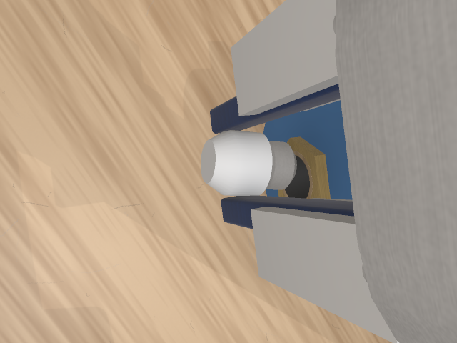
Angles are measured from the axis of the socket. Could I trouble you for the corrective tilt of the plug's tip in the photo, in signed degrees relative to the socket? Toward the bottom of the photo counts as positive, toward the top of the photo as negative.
-10°
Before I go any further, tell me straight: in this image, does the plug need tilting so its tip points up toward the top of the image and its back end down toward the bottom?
Yes
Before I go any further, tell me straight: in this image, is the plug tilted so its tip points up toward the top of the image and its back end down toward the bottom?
No
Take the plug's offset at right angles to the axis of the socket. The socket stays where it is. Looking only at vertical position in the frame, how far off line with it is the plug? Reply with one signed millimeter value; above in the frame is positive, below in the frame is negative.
+5.6 mm
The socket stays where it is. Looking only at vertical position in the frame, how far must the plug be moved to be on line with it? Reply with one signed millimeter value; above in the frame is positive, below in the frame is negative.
-5.6 mm
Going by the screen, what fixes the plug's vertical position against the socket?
Bring it lower
